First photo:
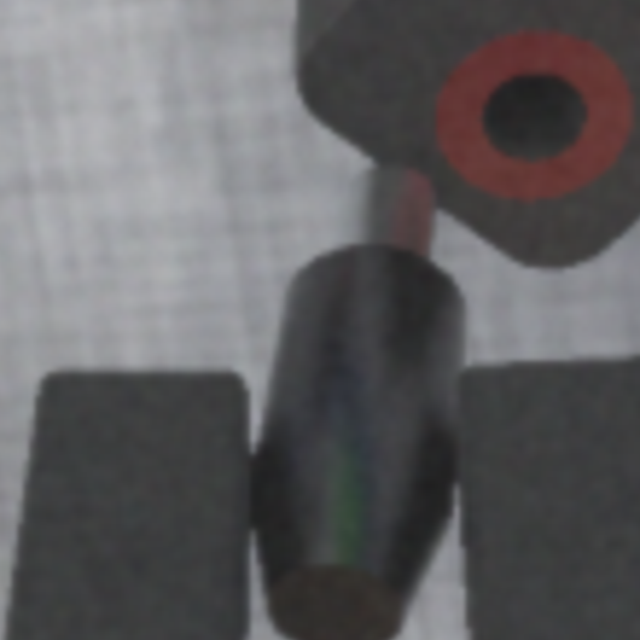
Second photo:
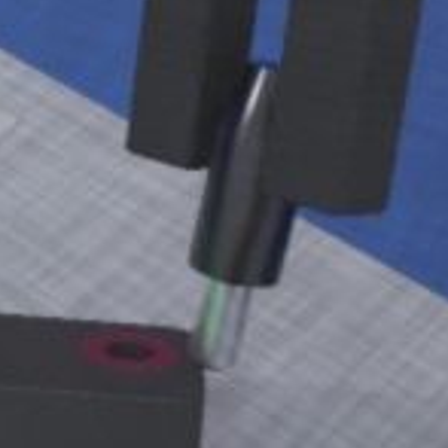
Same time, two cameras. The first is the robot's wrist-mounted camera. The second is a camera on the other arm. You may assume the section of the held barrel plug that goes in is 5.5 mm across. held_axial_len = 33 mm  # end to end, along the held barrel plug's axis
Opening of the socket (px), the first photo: (534,117)
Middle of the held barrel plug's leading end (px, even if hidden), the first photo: (391,194)
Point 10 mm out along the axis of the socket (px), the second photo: (135,265)
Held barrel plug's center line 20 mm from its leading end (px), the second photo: (252,189)
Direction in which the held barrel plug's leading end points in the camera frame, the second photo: [-0.17, 0.94, 0.29]

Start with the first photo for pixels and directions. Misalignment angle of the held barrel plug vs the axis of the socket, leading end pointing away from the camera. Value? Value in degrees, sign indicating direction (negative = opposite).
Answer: -4

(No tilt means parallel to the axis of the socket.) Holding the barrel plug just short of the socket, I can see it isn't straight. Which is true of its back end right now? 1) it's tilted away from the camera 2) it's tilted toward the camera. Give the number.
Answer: 1

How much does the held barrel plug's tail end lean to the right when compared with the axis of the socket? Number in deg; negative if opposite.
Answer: -6

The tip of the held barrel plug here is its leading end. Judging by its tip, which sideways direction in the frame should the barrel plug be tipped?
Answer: Left
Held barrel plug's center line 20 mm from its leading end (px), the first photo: (360,427)
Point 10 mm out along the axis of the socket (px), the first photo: (549,211)
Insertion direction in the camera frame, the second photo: [-0.04, 0.97, 0.26]
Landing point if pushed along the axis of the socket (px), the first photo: (391,190)
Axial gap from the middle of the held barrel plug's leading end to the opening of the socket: 0 mm
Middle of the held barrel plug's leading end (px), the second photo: (211,364)

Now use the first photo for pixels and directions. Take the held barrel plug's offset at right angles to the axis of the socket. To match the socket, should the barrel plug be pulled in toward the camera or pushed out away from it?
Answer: Pulled in

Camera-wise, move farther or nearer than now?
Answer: Nearer
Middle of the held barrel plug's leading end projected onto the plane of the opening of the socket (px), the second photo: (210,367)

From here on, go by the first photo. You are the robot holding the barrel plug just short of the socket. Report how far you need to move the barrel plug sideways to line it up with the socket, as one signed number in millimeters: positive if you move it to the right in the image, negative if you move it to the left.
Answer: +9 mm

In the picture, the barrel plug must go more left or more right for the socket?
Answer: More right
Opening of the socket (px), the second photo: (129,351)

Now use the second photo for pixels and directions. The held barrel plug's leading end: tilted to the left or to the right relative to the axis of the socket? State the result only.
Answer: Left

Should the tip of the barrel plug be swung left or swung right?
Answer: It should be swung right.
